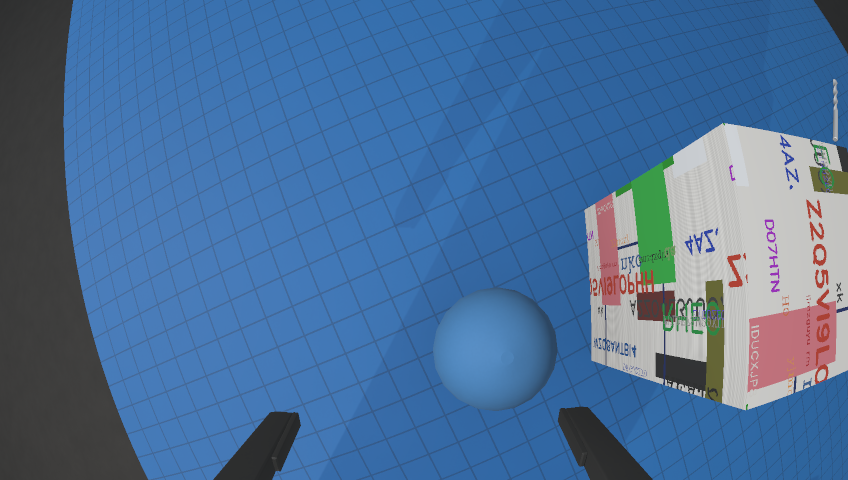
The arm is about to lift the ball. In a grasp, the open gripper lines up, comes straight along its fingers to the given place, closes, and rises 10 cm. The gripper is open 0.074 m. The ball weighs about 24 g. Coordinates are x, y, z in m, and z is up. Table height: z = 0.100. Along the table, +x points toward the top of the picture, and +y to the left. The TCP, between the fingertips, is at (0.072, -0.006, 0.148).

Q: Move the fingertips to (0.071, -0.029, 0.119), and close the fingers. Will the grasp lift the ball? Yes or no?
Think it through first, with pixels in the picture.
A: Open fingertips: (388, 404) and (592, 392)
Their height above the table: 0.019 m
Way in: clear.
The fingers overlap it by 0.009 m from their tips.
They only catch its edge, so the first finger pushes it aside.
Answer: No

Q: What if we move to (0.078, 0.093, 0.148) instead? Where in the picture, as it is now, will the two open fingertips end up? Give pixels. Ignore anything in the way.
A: (69, 359) and (223, 386)

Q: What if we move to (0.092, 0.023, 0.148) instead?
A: (211, 345) and (460, 352)

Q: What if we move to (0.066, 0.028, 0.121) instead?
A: (239, 405) and (439, 414)

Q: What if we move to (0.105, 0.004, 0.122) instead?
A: (294, 305) and (508, 303)

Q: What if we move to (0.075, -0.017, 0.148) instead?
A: (338, 413) and (595, 402)

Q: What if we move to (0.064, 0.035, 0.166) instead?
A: (150, 440) and (412, 472)

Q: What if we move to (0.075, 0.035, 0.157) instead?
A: (166, 400) and (415, 422)
